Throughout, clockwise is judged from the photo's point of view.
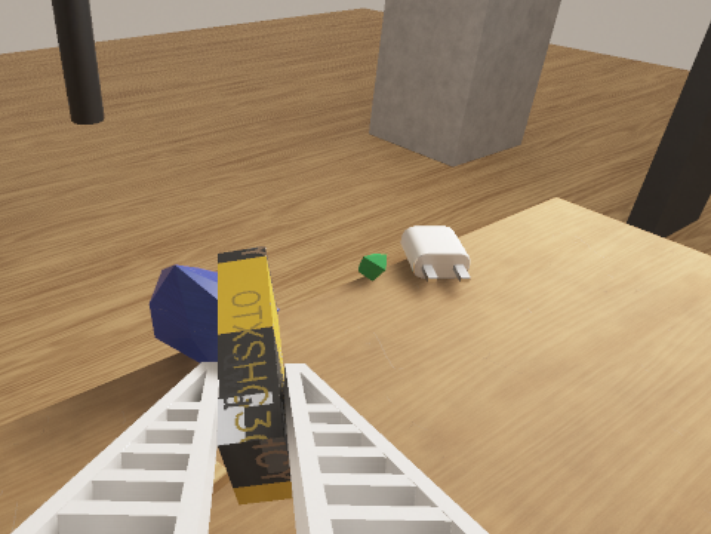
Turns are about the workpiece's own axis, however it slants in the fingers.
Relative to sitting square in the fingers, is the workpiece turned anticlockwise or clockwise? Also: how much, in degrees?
anticlockwise, 10°
